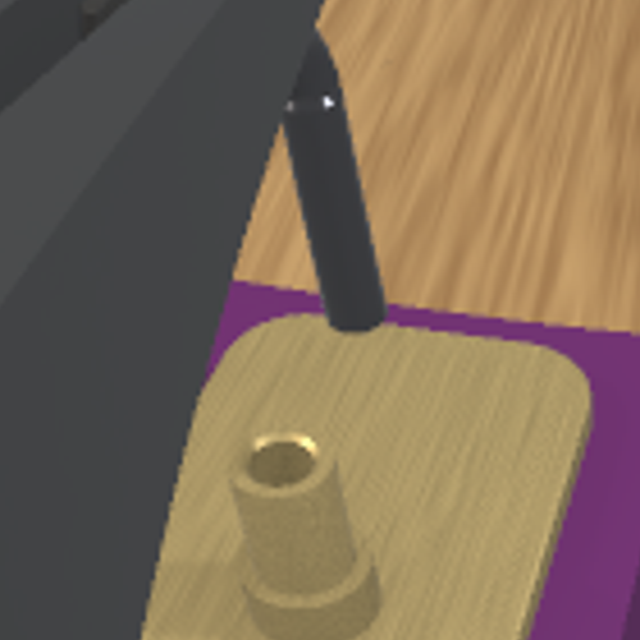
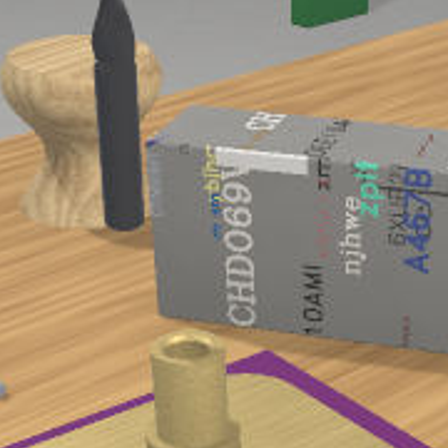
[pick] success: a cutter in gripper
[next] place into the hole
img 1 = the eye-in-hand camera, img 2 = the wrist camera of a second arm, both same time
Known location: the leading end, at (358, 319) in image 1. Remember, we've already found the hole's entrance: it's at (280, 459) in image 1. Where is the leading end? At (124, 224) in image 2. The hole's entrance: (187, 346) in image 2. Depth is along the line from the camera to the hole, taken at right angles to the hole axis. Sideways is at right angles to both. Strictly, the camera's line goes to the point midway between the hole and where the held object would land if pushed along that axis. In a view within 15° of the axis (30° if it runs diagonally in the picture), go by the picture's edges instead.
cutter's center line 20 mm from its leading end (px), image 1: (323, 161)
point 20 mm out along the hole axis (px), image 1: (250, 323)
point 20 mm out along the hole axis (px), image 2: (180, 238)
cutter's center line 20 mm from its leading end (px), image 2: (117, 111)
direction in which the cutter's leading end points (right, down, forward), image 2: [-0.05, 0.82, 0.56]
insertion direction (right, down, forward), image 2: [-0.01, 0.86, 0.51]
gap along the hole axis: 19.8 mm
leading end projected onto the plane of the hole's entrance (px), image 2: (134, 330)
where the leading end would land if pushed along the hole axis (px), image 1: (381, 453)

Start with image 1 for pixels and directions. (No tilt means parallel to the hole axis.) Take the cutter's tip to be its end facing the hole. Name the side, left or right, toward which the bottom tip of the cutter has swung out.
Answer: right

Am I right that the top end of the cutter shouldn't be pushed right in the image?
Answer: No

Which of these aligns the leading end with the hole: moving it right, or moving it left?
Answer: left

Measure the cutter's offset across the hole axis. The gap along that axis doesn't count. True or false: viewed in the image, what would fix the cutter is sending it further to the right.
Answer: False
